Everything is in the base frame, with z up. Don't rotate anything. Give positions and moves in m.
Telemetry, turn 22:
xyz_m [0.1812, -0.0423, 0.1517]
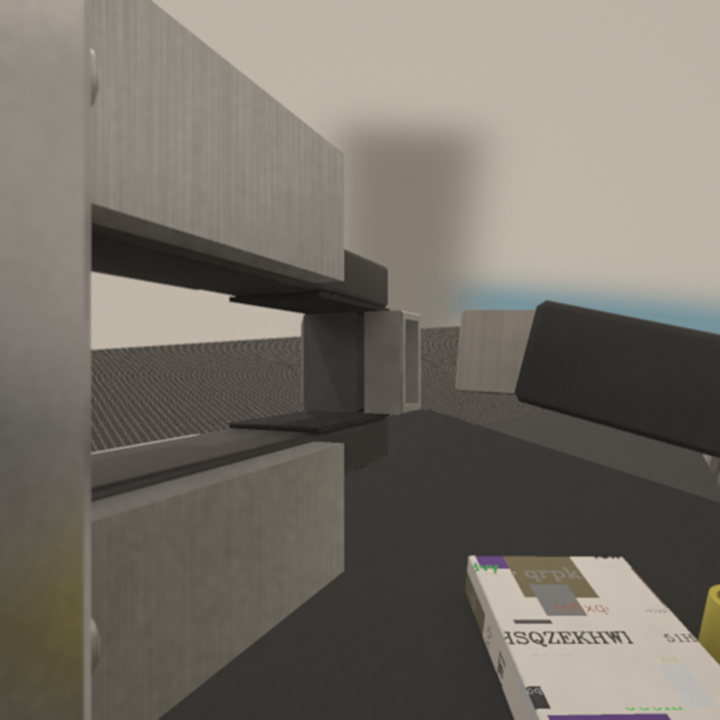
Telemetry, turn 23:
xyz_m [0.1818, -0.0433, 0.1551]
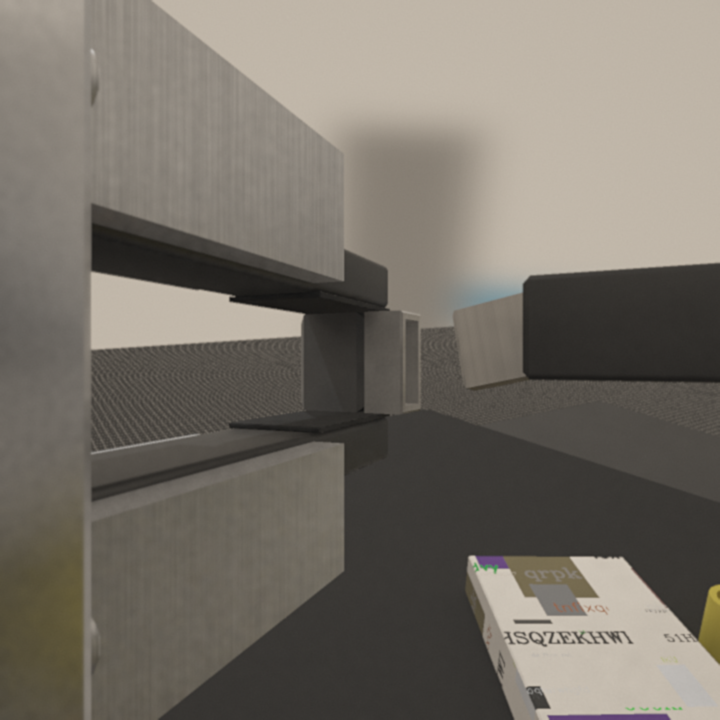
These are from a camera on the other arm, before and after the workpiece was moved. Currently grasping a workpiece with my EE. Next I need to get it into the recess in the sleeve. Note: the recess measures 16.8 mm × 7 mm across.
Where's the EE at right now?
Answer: [0.1818, -0.0433, 0.1551]
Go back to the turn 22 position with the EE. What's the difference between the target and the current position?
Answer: [-0.0006, 0.0010, -0.0034]
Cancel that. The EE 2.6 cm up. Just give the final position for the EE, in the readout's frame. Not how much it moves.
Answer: [0.1818, -0.0433, 0.1811]
